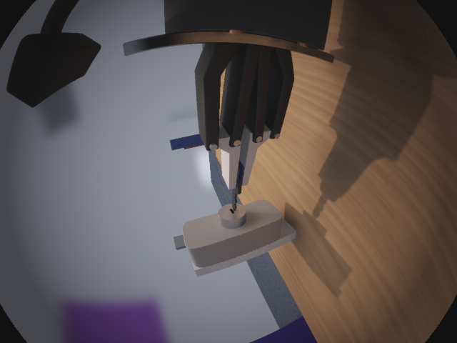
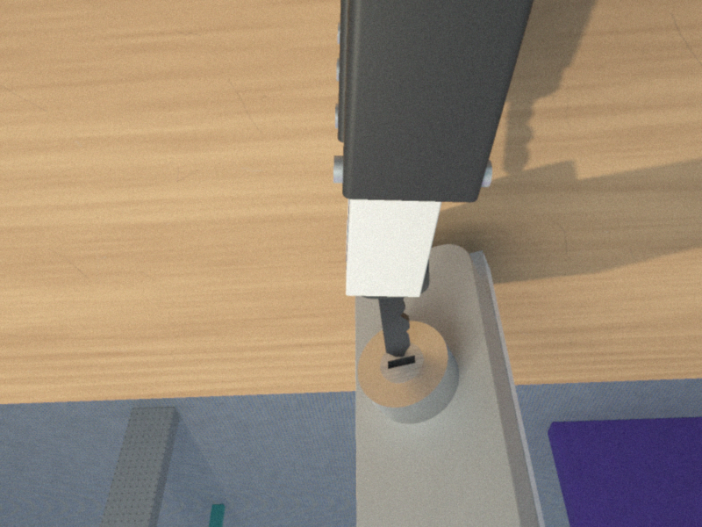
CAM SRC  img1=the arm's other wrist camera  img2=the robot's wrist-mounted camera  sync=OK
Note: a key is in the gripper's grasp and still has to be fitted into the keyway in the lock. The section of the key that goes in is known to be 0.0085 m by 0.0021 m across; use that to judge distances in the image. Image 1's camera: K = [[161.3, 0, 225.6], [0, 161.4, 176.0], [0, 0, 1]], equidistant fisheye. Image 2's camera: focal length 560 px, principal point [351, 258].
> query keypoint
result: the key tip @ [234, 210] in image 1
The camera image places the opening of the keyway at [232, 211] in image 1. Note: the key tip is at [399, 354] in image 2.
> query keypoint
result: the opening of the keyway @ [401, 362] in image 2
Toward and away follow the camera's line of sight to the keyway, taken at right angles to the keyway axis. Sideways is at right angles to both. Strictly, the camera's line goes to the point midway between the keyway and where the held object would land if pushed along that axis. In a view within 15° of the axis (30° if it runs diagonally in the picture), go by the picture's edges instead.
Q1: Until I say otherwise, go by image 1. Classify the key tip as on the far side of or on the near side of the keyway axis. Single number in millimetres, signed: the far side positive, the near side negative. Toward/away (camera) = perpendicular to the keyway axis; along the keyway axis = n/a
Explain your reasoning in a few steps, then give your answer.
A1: Image 1: tip at [234, 210], keyway at [232, 211]
Image 2: tip at [399, 354], keyway at [401, 362]
Let g be the gap along the axis, d the offset away from image 1's camera, and s the offset to the right in image 1
s ≈ 2.5 mm
In image 1 it looks 1.0 mm out along the axis: 0.8 g + 0.59 d - 0.01 s = 1.0
In image 2 it looks 1.1 mm across the axis (right is positive): -0.7 d + 0.71 s = 1.1
Solving: g = 0.6 mm, d = 1.0 mm
=> 1.0
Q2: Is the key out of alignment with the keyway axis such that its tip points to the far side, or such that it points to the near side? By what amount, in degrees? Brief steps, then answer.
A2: If it were straight, the key would be seen about 54° from end-on
It's seen about 38° from end-on
Its rear end leans 54 - 38 = 16° to the near side, so its tip points to the far side
=> 16 degrees to the far side
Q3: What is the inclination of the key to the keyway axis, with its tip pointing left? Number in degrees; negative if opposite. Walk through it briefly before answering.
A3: Tip at [234, 210]
30 mm back along its center line: [235, 190]
If it were straight, that would be at [231, 185]
The difference has a component of 3.0 px right
At about 1.02 px/mm, that's 3.0 / 1.02 = 2.9 mm
Its rear end leans asin(2.9 / 30) = 6° that way, so its tip points left
=> 6
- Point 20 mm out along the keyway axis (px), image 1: [230, 195]
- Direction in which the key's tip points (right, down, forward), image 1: [0.01, 0.76, 0.64]
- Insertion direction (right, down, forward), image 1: [0.12, 0.91, 0.41]
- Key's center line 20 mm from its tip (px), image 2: [395, 317]
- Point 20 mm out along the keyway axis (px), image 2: [377, 329]
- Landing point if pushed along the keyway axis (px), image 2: [400, 354]
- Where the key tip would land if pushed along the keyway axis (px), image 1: [234, 210]
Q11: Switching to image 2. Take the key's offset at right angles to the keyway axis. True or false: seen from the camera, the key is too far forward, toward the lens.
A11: False
